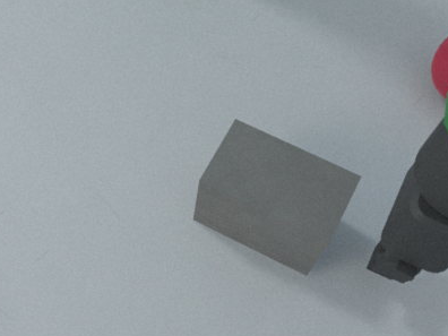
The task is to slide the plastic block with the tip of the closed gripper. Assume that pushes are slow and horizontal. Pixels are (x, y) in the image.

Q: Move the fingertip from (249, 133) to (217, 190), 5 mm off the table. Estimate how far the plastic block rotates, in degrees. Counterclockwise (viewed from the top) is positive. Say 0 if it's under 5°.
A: 44

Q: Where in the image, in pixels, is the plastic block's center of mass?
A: (271, 199)
